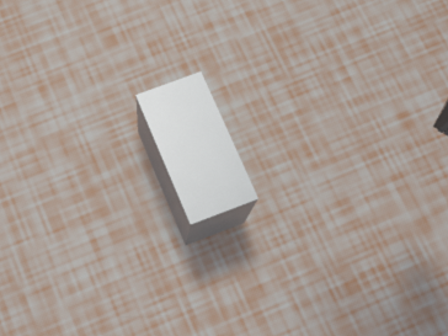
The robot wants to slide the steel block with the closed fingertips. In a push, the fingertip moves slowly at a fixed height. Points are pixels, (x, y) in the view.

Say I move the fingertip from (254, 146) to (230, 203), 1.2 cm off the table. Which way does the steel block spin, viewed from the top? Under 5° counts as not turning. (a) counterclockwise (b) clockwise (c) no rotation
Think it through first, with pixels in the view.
In the view, it goes mostly down.
The center of mass is at (192, 162). Projected to the push's height, it's at (191, 166).
The push's line passes right of the center of mass.
Pushing down, right of the center of mass, turns it clockwise.
Answer: b
